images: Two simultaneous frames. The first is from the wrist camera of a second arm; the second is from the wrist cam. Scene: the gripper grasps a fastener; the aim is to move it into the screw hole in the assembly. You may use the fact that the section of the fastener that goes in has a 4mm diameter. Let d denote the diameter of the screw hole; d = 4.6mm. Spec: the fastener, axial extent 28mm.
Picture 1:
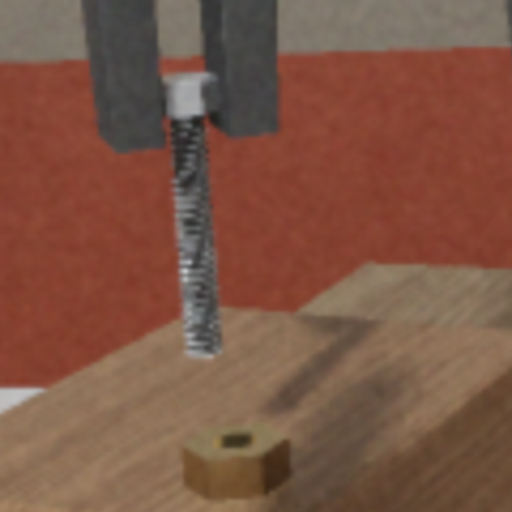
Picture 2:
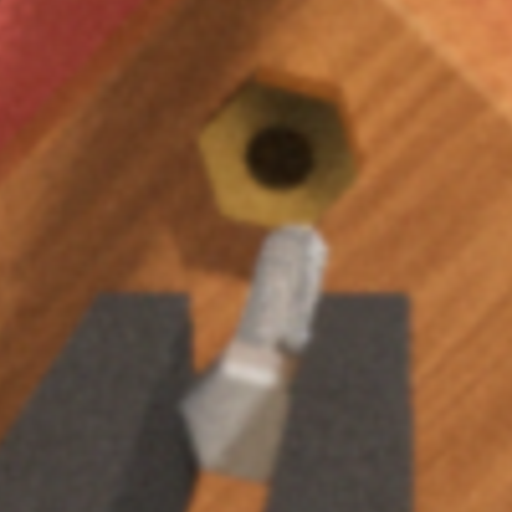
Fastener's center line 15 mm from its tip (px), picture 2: [271, 337]
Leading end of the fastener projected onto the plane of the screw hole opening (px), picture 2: [306, 213]
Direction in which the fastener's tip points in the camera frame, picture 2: [0.00, -0.35, 0.94]
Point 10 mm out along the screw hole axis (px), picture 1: [227, 343]
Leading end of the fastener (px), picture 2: [295, 253]
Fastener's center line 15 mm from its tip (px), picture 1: [193, 207]
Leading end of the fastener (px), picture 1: [204, 352]
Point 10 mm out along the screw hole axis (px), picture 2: [262, 204]

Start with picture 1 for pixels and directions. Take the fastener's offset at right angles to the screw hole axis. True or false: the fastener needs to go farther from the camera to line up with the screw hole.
False

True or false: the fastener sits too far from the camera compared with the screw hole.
True

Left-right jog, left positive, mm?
-2.4 mm
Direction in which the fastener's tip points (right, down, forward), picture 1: [0.07, 1.00, 0.05]
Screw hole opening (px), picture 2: [278, 158]
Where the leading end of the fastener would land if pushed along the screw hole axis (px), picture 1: [210, 432]
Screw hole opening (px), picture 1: [235, 440]
